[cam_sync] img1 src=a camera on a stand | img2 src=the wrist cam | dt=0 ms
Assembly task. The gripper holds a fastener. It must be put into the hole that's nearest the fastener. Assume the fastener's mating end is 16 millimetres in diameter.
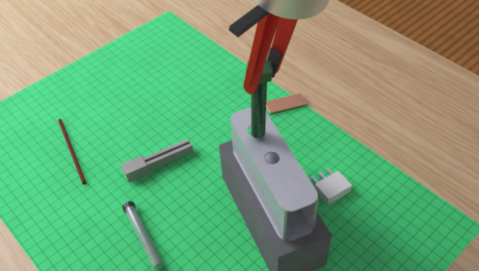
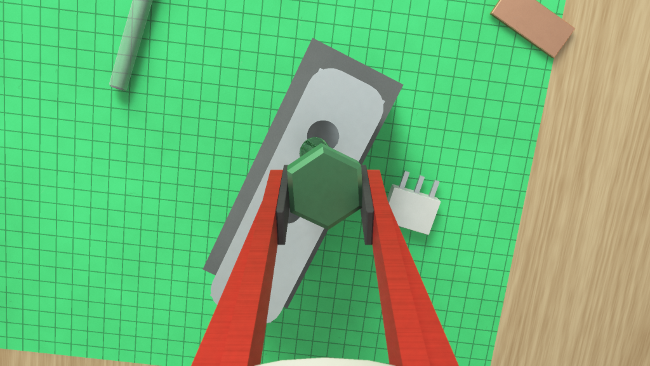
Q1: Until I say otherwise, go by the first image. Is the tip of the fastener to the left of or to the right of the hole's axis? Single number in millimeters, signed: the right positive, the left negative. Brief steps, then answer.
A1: Tip at (258, 133), hole at (255, 129)
Gap along the axis ≈ 2.9 mm
Pushed straight in, it lands at (258, 135)
Its miss has a component of 3.0 px to the right
Scale that way ≈ 0.92 px/mm
Offset = 3.0 / 0.92 = 3.3 mm
Answer: 3.3
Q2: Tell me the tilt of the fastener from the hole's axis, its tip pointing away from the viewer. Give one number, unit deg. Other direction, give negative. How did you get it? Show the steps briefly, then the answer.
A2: If it were straight, the fastener would be seen about 41° from end-on
It's seen about 44° from end-on
Its tail end leans 44 - 41 = 3° away from the viewer, so its tip points toward the viewer
Answer: -3
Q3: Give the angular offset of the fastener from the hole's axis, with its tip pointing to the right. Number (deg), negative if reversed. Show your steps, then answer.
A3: Tip at (258, 133)
50 mm back along its center line: (258, 99)
If it were straight, that would be at (257, 100)
The difference has a component of 1.4 px to the right
At about 0.99 px/mm, that's 1.4 / 0.99 = 1.4 mm
Its tail end leans asin(1.4 / 50) = 2° that way, so its tip points to the left
Answer: -2
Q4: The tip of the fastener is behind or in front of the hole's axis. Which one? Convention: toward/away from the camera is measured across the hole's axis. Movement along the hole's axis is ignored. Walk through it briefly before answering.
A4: Tip at (258, 133), hole at (255, 129)
Gap along the axis ≈ 2.9 mm
Pushed straight in, it lands at (258, 135)
Its miss has a component of 5.7 px toward the viewer
Scale that way ≈ 0.69 px/mm
Offset = 5.7 / 0.69 = 8.3 mm
Answer: in front
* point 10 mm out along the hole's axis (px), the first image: (254, 123)
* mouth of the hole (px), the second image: (323, 136)
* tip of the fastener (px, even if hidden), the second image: (314, 152)
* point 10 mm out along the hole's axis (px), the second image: (323, 138)
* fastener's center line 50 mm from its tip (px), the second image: (319, 168)
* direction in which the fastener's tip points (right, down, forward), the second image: [-0.06, -0.19, 0.98]
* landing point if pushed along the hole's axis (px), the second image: (315, 151)
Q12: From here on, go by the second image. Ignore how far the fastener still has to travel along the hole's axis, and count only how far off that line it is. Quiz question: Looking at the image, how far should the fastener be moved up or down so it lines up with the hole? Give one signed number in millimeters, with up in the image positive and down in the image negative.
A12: +7.8 mm
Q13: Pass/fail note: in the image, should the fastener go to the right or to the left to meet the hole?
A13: To the right
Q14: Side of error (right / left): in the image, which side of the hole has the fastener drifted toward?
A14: Left
